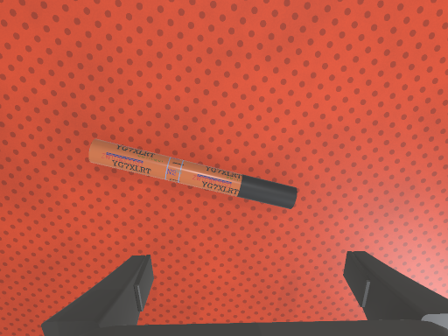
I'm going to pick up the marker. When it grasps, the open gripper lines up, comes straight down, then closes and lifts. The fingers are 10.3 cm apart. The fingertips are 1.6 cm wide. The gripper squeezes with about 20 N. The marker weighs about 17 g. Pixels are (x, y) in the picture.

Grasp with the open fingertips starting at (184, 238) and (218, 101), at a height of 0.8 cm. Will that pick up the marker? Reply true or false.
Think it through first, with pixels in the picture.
Way in: clear.
The fingers overlap it by 0.9 cm from their tips.
Width at the pads: 1.5 cm
Once gripped, the pads press on it head-on.
Weight: about 17 g
Center of mass: (197, 175), 0.2 cm horizontally from the middle of where it's gripped
The pads can hold that.
Answer: true
